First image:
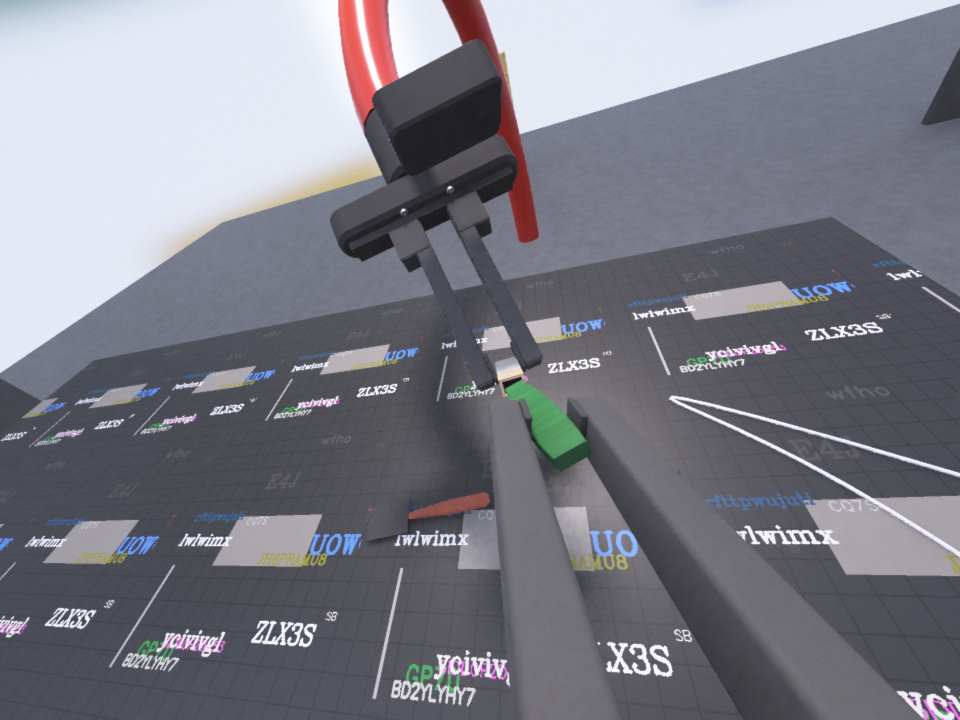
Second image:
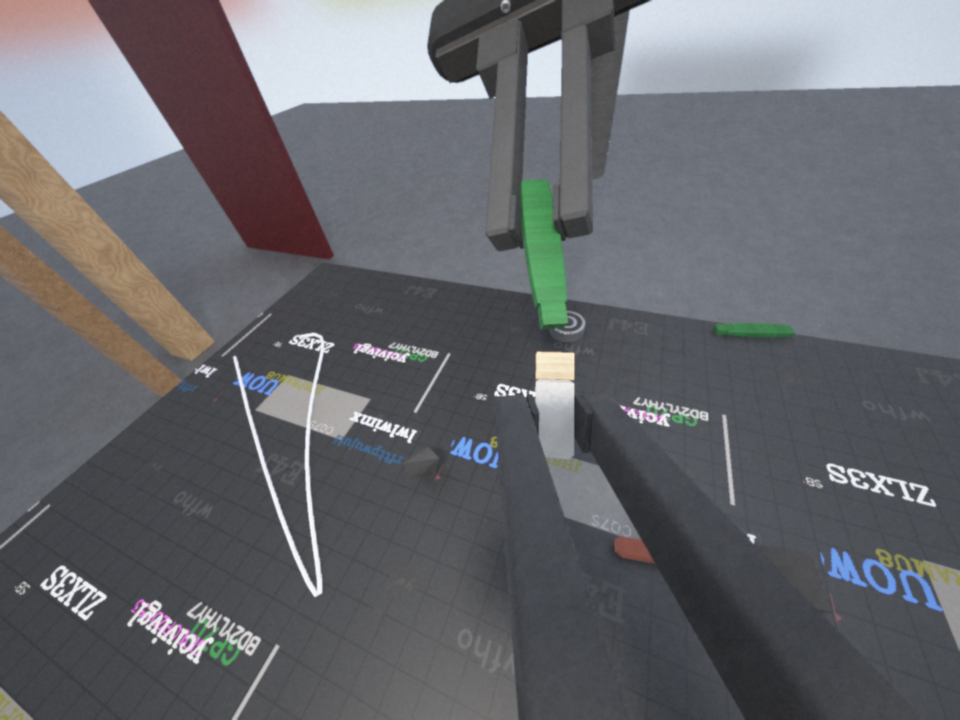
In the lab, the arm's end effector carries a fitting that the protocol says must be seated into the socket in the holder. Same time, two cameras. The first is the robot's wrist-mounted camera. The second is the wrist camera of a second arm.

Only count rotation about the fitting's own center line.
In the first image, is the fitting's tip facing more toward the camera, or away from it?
away
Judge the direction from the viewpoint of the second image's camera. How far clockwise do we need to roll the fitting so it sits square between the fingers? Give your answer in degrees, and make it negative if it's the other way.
-26.8
